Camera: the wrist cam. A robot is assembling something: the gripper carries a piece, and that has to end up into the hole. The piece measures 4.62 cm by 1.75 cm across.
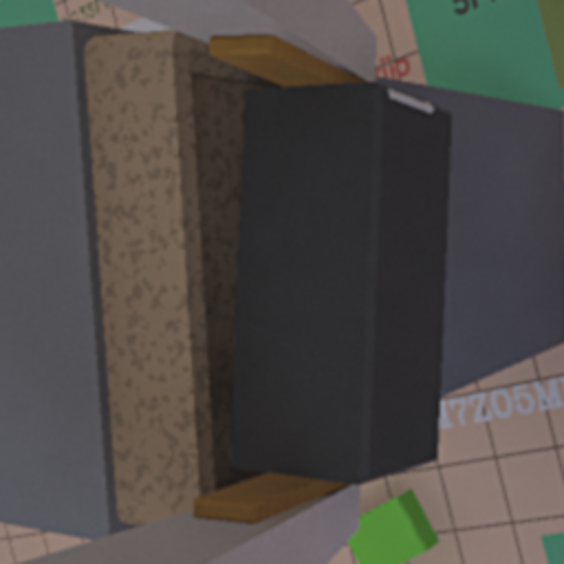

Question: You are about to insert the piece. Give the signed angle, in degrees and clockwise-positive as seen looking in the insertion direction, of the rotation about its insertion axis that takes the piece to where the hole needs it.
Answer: -7°
